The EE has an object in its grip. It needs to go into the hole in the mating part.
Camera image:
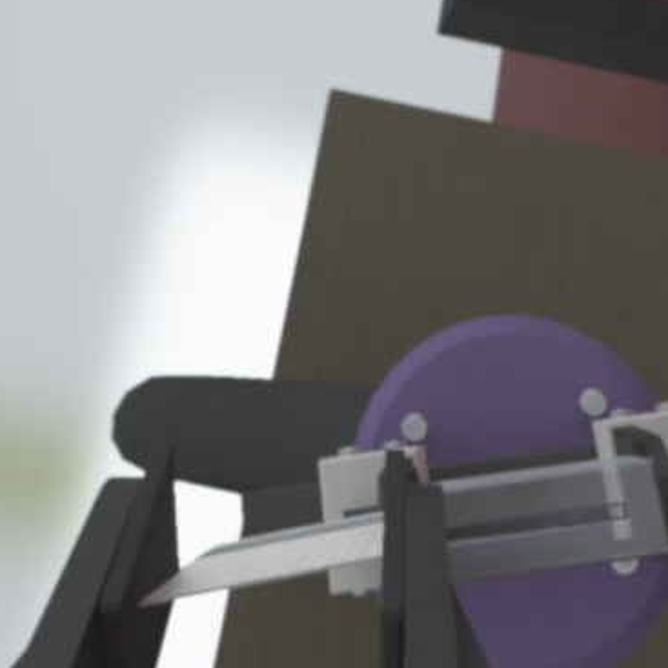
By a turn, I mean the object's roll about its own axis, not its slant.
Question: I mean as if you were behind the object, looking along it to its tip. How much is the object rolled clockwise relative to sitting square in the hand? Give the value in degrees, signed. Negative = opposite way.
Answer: -11.5

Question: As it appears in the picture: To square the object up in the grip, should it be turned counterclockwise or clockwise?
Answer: Clockwise

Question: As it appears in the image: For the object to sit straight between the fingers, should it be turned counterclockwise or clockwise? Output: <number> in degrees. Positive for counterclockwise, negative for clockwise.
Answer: -11.5
